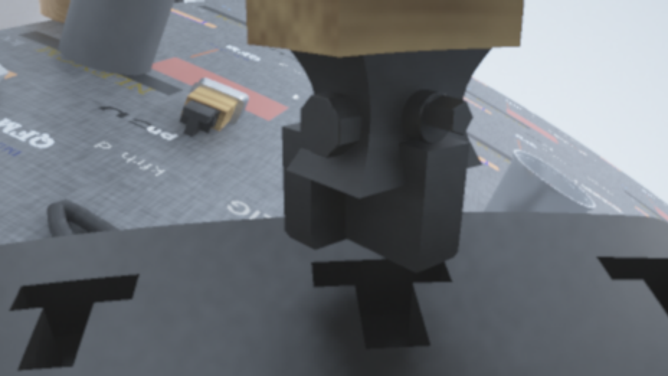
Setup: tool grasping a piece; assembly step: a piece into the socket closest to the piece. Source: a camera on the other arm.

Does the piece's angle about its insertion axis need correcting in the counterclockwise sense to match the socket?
No.

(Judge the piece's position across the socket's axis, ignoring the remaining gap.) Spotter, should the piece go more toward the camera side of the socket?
Yes

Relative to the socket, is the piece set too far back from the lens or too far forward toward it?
Too far back from the lens, 2.6 mm.

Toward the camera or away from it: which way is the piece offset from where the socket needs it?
Away

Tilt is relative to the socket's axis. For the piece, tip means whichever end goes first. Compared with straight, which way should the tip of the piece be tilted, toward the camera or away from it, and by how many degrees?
Away from the camera, 7°

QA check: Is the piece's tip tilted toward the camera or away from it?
The tip is tilted 7° toward the camera.

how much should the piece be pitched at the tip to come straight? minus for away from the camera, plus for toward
-7°
